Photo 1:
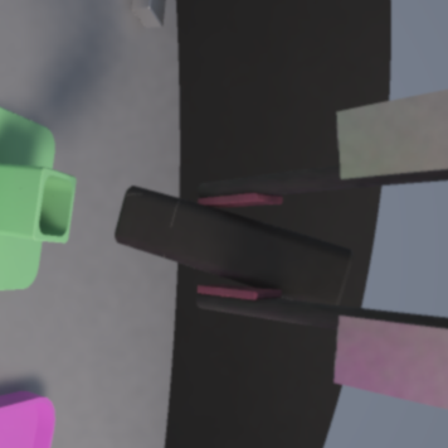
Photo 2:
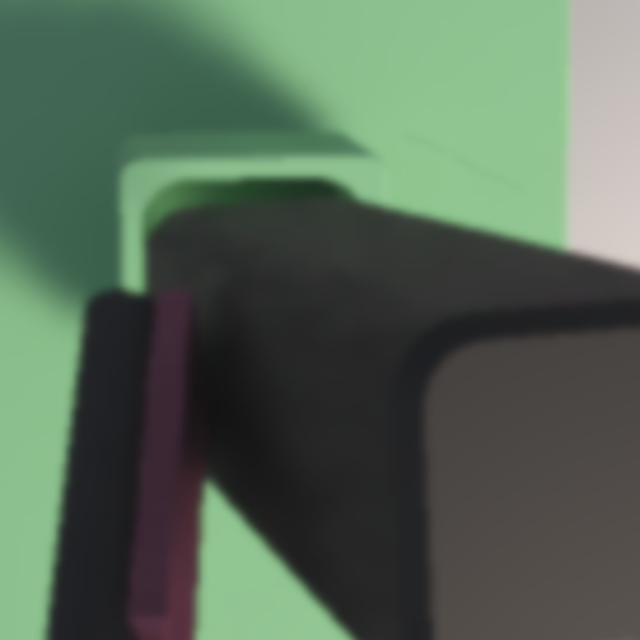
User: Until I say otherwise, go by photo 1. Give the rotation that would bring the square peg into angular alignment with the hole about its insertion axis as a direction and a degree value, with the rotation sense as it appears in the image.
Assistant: clockwise 2 deg

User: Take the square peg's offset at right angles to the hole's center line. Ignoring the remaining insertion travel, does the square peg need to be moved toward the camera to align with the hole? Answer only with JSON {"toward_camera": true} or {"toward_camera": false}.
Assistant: {"toward_camera": true}

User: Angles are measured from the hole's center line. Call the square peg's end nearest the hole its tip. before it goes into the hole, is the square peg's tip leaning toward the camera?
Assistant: yes

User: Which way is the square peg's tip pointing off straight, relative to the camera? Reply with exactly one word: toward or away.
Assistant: toward

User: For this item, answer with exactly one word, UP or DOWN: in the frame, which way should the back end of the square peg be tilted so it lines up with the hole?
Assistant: UP

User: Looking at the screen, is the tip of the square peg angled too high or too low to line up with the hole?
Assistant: Too high
